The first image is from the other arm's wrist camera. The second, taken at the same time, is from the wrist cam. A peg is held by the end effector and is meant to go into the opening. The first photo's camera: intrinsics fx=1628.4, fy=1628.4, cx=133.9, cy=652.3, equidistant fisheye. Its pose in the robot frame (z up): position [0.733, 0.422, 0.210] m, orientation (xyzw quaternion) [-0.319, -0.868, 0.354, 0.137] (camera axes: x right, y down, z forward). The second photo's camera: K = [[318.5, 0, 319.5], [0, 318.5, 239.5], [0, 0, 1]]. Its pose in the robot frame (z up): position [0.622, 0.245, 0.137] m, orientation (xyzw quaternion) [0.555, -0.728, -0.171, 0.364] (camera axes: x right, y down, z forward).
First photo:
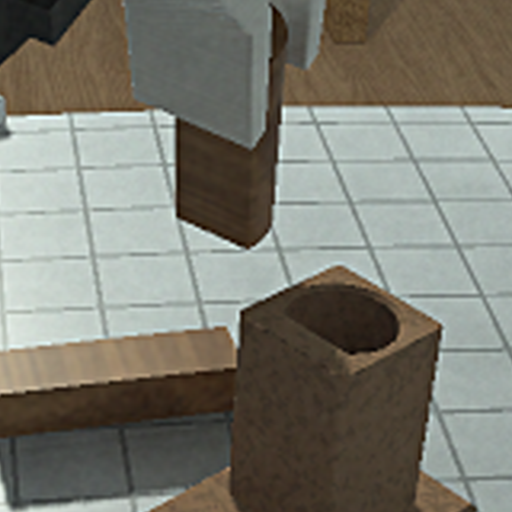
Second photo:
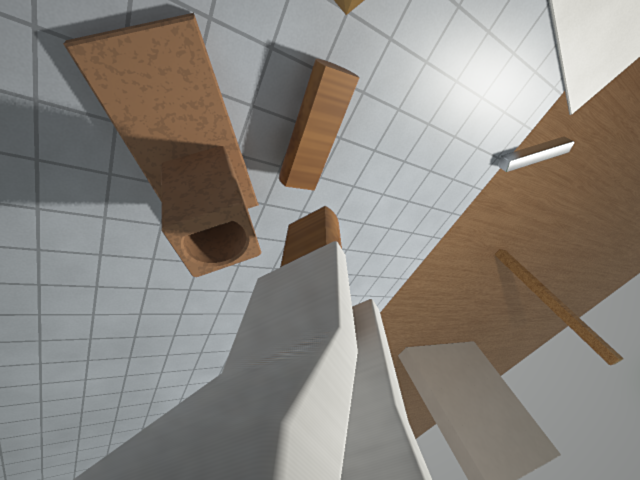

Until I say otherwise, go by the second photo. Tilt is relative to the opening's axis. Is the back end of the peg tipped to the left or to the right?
left
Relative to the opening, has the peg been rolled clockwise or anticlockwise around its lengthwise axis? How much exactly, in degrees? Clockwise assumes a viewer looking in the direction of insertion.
anticlockwise, 19.4°
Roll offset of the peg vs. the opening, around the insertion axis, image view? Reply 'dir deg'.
ccw 19.4
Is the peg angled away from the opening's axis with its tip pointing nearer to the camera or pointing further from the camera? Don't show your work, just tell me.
further
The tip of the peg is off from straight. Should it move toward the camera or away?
toward
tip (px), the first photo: (224, 213)
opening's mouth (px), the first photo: (341, 317)
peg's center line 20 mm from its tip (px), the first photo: (226, 151)
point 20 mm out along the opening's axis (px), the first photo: (351, 222)
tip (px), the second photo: (313, 226)
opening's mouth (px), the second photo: (216, 243)
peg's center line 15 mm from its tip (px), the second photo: (312, 246)
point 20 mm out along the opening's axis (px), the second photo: (224, 285)
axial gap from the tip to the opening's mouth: 4.5 mm
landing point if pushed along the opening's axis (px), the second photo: (309, 219)
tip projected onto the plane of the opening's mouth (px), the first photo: (223, 234)
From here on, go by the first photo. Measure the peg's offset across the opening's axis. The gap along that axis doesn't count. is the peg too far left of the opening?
yes
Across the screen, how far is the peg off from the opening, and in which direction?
23.2 mm to the left
